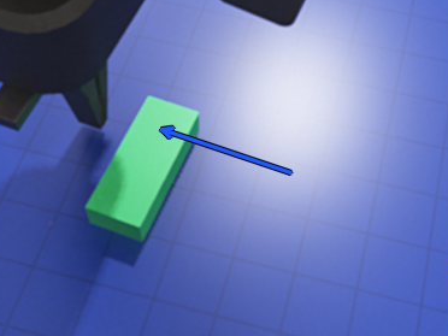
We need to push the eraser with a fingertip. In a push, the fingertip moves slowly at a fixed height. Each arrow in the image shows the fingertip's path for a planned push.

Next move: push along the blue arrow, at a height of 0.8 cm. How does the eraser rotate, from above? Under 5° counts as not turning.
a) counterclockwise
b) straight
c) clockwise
a
